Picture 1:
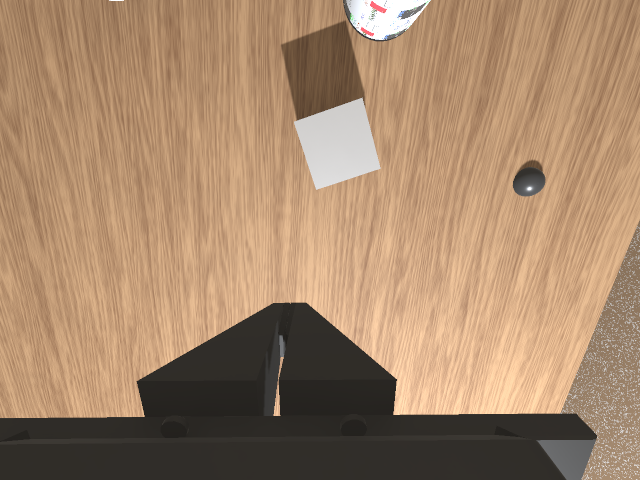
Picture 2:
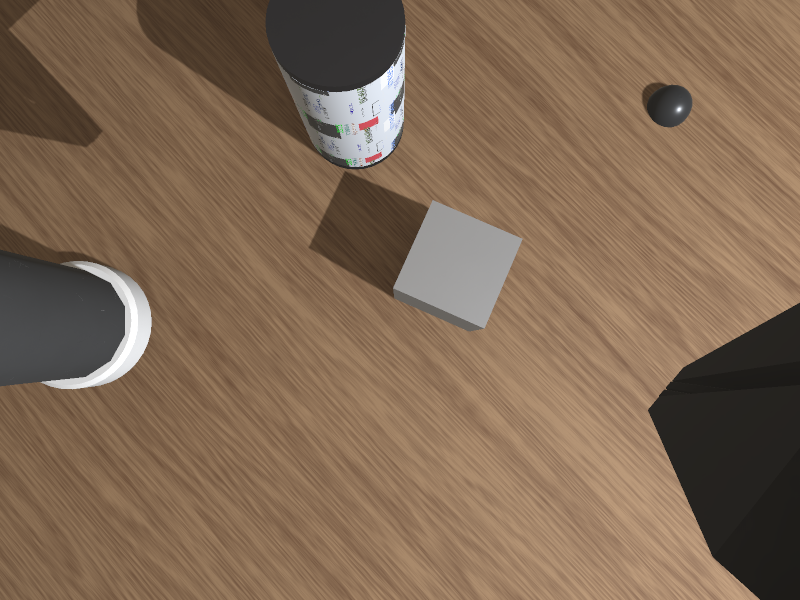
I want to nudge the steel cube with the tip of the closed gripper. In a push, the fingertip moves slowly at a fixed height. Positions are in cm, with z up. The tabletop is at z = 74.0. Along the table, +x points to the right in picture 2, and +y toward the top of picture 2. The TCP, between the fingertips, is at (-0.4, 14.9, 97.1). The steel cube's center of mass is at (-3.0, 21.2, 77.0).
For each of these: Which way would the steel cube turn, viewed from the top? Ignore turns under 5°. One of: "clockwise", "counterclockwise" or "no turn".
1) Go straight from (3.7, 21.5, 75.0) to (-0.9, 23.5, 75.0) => counterclockwise
